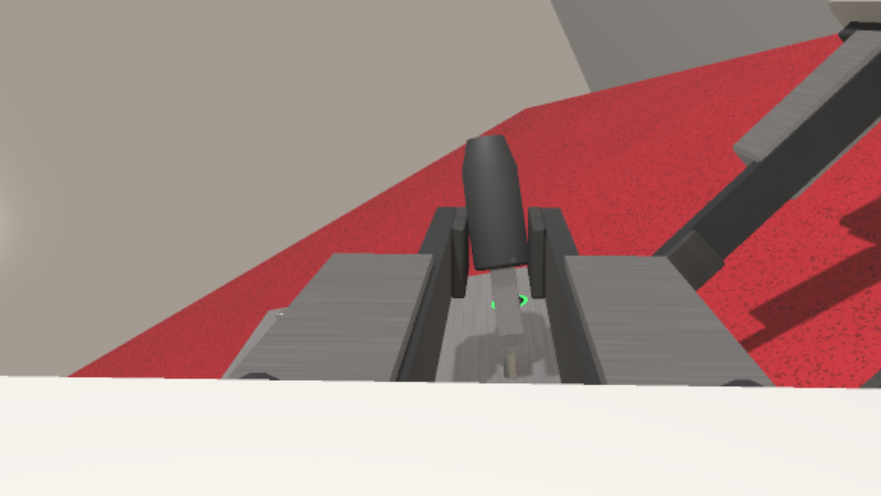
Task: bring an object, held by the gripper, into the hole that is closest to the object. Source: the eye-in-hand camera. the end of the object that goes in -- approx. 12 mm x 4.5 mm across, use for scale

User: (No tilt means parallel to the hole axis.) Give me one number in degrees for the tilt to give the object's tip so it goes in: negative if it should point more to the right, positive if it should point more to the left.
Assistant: -3°
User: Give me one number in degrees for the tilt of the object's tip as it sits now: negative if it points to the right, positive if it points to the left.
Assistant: +3°
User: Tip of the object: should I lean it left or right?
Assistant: Right.
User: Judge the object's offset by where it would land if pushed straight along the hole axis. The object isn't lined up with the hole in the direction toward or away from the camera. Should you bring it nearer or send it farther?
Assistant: Farther
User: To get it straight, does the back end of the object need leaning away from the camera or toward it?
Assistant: Toward the camera
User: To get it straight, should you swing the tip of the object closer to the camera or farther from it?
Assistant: farther
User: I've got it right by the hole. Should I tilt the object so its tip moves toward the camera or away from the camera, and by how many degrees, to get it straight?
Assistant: Tip away from the camera, 18°
